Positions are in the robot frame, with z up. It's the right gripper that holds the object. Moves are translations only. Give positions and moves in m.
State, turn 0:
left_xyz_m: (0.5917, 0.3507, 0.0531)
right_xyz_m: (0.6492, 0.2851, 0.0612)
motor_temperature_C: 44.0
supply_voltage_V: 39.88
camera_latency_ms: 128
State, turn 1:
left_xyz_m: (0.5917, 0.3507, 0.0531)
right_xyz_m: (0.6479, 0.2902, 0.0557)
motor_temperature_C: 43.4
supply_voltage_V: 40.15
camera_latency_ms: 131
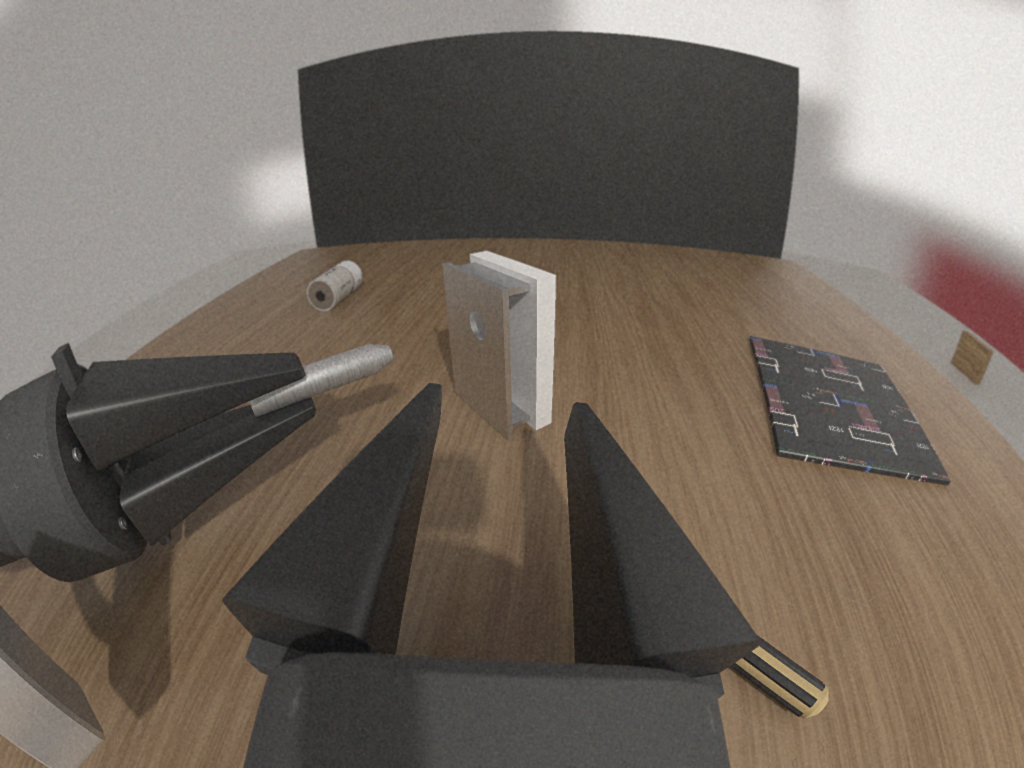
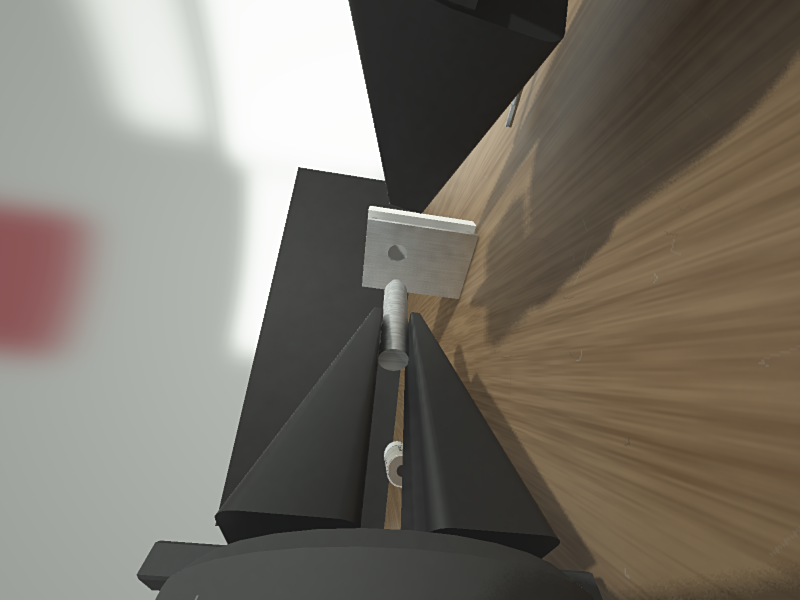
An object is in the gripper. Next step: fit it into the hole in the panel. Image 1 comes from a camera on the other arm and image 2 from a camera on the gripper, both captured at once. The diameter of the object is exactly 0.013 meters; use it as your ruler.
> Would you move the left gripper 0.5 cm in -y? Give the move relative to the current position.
(0.0000, -0.0050, 0.0000)
